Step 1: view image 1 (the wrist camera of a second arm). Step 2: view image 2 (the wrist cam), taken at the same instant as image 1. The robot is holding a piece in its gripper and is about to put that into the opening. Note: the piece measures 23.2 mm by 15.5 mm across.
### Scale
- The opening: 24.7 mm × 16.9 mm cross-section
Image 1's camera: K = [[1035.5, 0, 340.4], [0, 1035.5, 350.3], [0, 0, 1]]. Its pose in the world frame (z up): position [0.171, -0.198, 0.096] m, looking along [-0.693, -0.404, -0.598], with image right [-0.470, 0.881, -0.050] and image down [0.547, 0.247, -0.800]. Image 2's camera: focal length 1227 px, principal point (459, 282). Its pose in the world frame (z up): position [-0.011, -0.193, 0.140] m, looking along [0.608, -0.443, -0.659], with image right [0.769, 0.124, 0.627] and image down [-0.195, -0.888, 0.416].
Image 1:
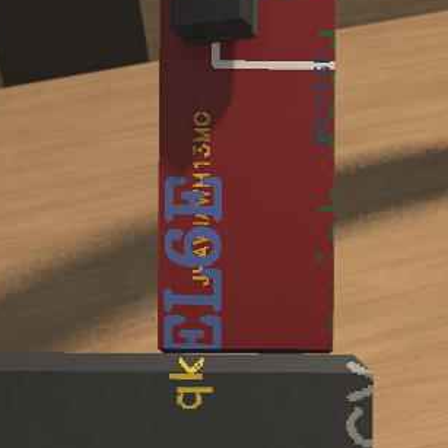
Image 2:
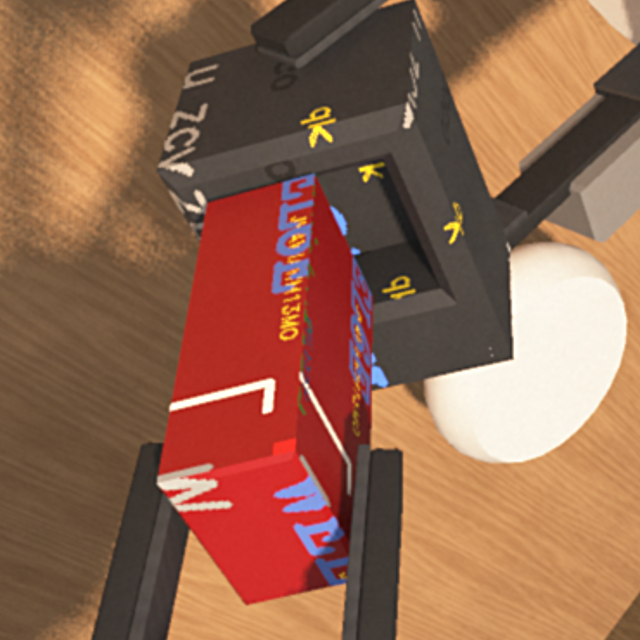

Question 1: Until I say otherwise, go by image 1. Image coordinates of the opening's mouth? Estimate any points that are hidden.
(218, 358)
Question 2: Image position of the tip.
(250, 353)
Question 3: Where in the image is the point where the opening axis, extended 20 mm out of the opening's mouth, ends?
(220, 208)
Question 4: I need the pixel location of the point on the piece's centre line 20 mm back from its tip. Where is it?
(251, 210)
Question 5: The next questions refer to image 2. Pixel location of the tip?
(293, 249)
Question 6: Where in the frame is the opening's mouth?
(356, 249)
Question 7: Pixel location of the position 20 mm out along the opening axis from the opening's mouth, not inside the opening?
(345, 349)
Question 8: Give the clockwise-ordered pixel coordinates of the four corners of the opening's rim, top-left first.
(265, 198), (382, 167), (440, 297), (333, 322)
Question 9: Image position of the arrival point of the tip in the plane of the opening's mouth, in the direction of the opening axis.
(294, 243)
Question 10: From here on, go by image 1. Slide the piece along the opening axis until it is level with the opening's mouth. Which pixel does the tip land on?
(250, 361)
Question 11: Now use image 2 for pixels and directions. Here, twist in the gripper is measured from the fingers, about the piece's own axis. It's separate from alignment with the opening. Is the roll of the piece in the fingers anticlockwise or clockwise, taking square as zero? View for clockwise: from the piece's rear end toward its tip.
Anticlockwise
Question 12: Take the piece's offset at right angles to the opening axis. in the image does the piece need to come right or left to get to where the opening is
right
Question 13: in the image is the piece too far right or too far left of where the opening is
too far left
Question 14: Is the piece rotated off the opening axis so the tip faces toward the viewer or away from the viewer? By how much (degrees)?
1.4 degrees away
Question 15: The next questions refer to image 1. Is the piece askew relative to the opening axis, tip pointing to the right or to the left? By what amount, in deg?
0.3 degrees right
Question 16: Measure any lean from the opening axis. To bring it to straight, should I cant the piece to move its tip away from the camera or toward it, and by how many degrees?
Tip toward the camera, 3.1°
